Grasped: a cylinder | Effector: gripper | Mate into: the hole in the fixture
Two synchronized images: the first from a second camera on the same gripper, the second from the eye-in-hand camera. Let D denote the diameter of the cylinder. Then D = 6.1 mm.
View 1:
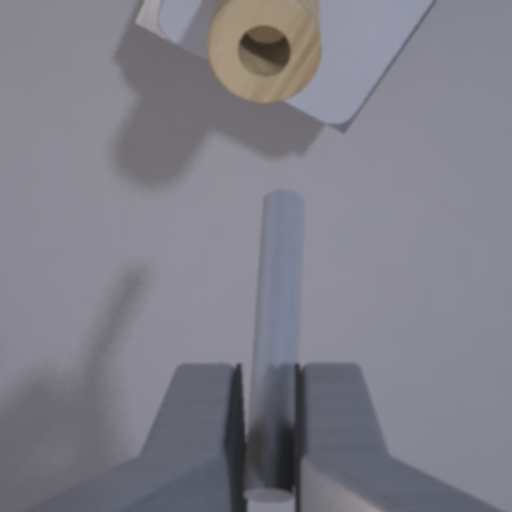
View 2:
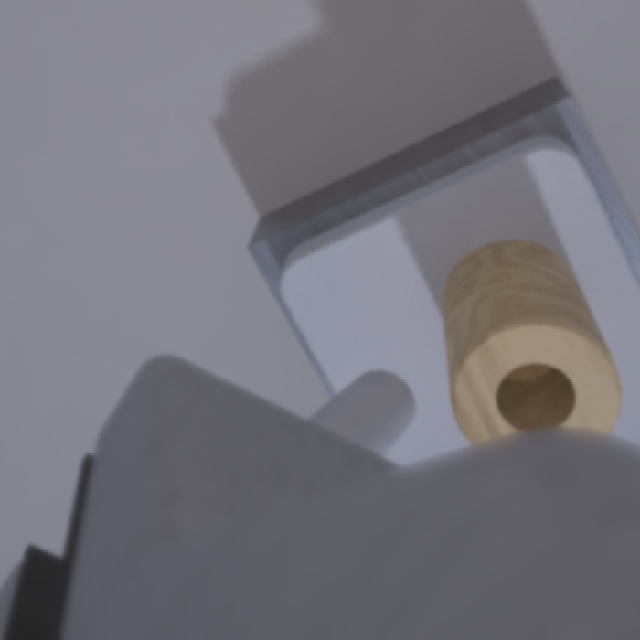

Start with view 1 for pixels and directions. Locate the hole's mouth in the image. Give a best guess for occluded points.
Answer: (264, 51)

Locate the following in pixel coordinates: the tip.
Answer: (283, 202)

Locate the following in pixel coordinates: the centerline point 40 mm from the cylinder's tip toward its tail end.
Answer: (269, 466)

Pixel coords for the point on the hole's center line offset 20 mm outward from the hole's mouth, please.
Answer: (259, 120)

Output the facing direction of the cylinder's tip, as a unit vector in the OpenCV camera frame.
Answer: [0.04, -0.89, 0.46]

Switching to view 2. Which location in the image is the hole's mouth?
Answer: (535, 398)

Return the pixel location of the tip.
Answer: (381, 404)

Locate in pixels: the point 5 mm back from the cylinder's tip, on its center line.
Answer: (365, 420)

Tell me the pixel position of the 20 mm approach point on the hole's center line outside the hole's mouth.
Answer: (565, 514)

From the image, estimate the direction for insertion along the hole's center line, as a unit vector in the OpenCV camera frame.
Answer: [0.15, -0.29, 0.94]

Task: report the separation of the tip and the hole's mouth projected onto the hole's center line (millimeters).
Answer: 14.6 mm

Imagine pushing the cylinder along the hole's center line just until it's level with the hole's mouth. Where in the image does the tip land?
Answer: (383, 334)

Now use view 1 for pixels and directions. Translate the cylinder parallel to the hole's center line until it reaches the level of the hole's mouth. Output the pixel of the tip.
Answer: (284, 150)

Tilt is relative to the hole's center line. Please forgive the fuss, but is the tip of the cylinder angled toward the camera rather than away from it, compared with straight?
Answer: Yes

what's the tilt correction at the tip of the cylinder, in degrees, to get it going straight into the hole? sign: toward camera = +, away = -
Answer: -19°

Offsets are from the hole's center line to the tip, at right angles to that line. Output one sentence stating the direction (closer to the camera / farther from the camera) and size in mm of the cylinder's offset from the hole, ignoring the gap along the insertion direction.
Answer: The cylinder is 16.0 mm farther from the camera.

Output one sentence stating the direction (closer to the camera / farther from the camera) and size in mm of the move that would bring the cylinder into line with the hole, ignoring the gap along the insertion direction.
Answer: Move it 16.0 mm closer to the camera.

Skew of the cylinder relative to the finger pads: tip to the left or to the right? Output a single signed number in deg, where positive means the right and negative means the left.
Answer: +2

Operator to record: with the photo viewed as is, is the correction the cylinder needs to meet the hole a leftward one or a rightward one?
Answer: Leftward

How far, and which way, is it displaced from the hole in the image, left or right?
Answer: 3.7 mm right

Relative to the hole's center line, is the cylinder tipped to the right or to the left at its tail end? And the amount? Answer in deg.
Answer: Left, 1°

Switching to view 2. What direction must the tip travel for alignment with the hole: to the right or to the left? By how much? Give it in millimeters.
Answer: Right, 14.1 mm

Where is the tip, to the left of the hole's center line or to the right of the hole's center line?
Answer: Left

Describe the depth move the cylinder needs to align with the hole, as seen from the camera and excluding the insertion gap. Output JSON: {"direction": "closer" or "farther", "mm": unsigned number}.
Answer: {"direction": "farther", "mm": 8.4}

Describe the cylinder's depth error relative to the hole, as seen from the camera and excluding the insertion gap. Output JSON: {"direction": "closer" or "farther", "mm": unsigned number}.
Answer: {"direction": "closer", "mm": 8.4}
